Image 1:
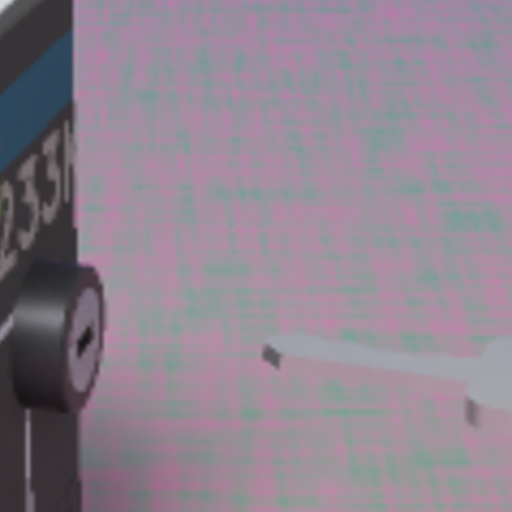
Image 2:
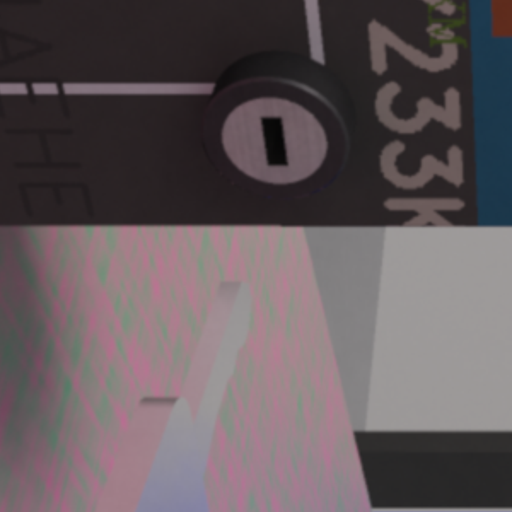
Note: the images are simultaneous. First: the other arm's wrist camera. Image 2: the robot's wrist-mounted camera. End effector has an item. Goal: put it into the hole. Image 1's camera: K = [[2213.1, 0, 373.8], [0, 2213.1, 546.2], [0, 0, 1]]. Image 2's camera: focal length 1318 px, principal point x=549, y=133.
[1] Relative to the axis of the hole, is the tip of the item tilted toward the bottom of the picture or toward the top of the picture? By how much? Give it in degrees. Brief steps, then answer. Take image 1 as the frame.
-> Tip at x=265, y=347
30 mm back along its center line: x=493, y=381
If it were straight, that would be at x=495, y=375
The difference has a component of 6.4 px toward the bottom of the picture
At about 7.89 px/mm, that's 6.4 / 7.89 = 0.8 mm
Its rear end leans asin(0.8 / 30) = 2° that way, so its tip points toward the top of the picture
Final answer: Up, 2°
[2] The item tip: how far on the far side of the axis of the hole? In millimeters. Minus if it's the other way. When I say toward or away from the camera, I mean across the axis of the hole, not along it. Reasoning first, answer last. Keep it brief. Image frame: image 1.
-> Image 1: tip at x=265, y=347, hole at x=84, y=339
Image 2: tip at x=240, y=291, hole at x=274, y=141
Let g be the gap along the axis, d the offset away from image 1's camera, and s the offset downward in image 1
s ≈ -1.8 mm
In image 1 it looks 23.1 mm out along the axis: 0.96 g + 0.26 d = 23.1
In image 2 it looks 18.0 mm out along the axis: 0.59 g + 0.8 d - 0.07 s = 18.0
Solving: g = 22.5 mm, d = 5.7 mm
Final answer: 5.7
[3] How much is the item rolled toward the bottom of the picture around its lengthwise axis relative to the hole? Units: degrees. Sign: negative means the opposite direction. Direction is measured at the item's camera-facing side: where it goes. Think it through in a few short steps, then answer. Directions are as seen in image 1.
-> Across its tip, its midline runs from x=265, y=356 to x=266, y=339
Matched to the hole, that would run from x=265, y=356 to x=266, y=339
So it's rolled about 0°
Final answer: 0
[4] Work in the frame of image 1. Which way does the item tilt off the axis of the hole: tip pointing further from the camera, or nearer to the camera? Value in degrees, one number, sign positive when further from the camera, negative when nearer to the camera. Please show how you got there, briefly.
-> If it were straight, the item would be seen about 79° from end-on
It's seen about 76° from end-on
Its rear end leans 79 - 76 = 3° nearer to the camera, so its tip points further from the camera
Final answer: 3
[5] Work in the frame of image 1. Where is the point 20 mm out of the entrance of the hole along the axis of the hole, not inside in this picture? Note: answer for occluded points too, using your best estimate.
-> x=237, y=358
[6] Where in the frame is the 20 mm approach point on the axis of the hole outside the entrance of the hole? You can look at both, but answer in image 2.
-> x=244, y=238
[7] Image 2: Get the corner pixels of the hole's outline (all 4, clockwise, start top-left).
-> x=260, y=116, x=281, y=116, x=288, y=165, x=267, y=165
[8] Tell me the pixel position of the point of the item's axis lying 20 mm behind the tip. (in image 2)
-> x=201, y=408
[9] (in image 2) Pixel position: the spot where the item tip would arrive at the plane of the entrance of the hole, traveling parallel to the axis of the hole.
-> x=273, y=178
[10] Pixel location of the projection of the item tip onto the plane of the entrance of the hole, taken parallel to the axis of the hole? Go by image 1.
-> x=98, y=327
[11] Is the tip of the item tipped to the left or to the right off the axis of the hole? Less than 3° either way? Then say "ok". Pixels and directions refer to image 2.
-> ok
